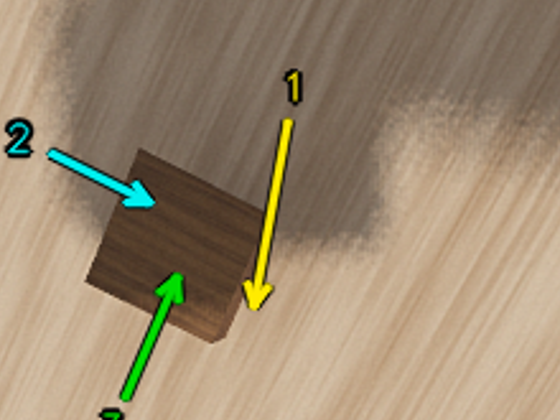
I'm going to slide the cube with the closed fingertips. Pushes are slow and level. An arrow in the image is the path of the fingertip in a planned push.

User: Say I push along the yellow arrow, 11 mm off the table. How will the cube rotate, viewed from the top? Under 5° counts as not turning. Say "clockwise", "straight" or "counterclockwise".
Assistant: clockwise
